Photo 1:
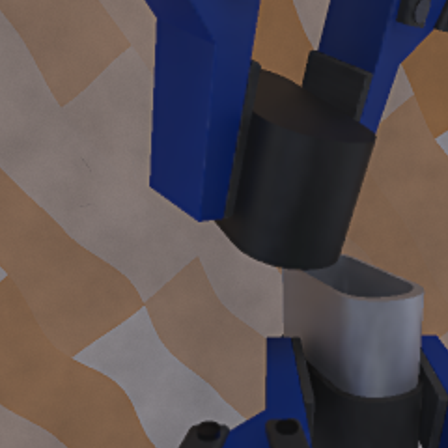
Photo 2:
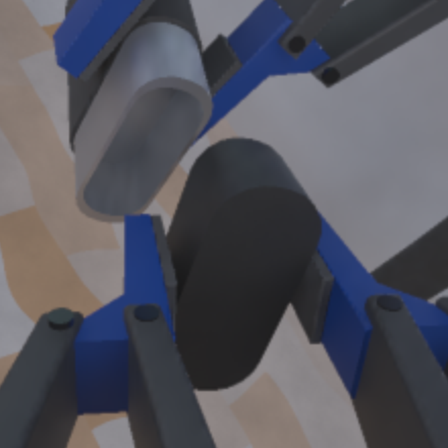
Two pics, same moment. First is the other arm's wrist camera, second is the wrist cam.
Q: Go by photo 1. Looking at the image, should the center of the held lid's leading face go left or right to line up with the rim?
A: Right

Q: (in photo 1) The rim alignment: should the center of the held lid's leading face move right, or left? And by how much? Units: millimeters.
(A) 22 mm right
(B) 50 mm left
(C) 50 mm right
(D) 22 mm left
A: A
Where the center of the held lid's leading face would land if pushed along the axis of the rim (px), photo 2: (204, 192)

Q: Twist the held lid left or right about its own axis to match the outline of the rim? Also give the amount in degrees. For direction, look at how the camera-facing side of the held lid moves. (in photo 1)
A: Left, 8 degrees
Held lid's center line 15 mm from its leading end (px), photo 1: (266, 147)

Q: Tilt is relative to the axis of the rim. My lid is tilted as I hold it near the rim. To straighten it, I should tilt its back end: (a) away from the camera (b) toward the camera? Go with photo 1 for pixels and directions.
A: a
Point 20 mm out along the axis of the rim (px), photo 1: (347, 189)
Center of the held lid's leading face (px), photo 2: (214, 237)

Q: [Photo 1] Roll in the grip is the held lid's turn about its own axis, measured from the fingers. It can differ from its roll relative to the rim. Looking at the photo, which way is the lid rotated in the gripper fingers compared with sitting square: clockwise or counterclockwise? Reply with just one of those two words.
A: clockwise

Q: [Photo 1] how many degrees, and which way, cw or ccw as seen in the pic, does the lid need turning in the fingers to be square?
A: 16° ccw

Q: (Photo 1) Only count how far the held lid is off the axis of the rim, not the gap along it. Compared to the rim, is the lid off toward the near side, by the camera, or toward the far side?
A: Toward the near side, 4 mm.

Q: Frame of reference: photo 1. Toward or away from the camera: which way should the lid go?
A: Away from the camera
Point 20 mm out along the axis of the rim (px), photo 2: (148, 217)
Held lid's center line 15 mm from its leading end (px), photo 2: (226, 270)
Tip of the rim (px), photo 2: (140, 157)
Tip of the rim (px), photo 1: (345, 273)
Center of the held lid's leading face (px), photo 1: (253, 211)

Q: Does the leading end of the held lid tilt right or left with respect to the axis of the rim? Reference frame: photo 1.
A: Left

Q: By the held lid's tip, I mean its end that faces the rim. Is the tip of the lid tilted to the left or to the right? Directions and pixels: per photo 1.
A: The tip is tilted to the left.
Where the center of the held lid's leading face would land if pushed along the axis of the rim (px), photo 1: (255, 278)
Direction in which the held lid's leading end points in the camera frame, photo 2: [-0.10, -0.49, 0.86]
